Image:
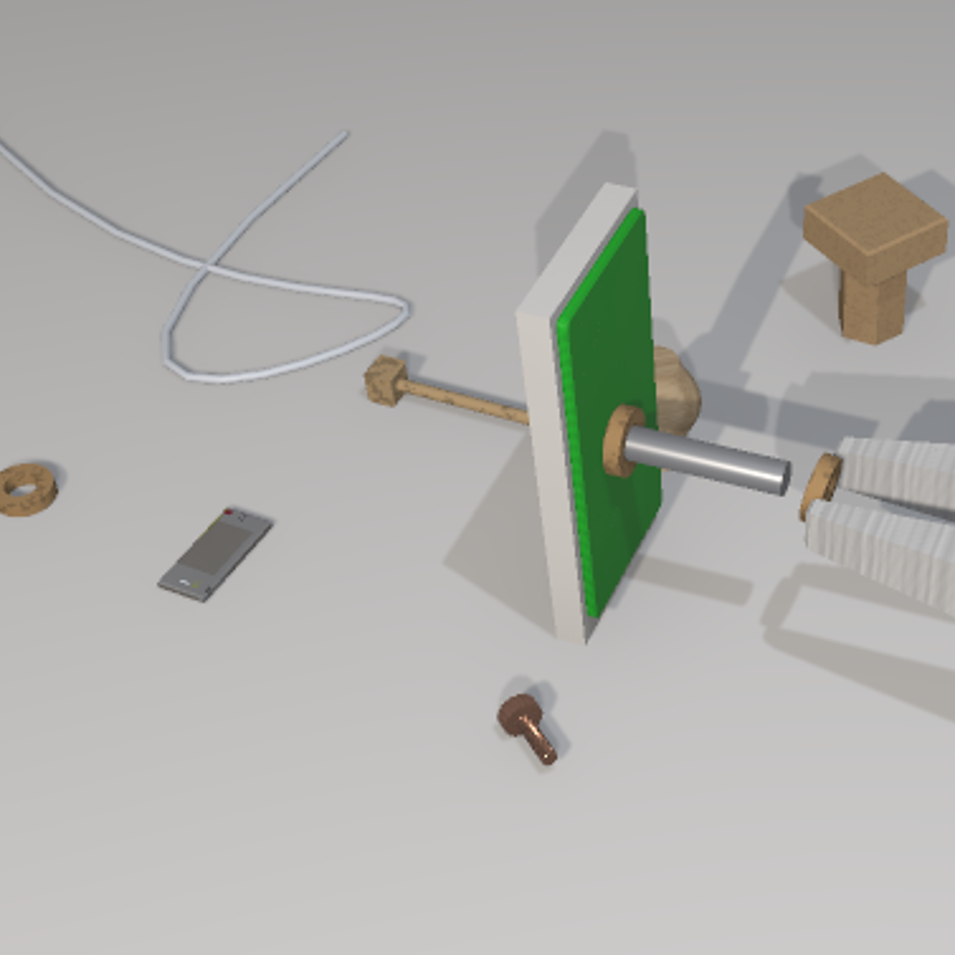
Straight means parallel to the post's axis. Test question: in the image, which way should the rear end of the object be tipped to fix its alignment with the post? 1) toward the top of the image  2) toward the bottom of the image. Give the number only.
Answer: 1
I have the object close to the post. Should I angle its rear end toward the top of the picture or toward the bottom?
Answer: Top
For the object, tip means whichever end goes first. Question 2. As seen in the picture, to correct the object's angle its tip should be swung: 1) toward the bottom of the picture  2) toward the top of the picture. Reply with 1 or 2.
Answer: 1
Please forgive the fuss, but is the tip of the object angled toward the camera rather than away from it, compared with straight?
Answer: Yes
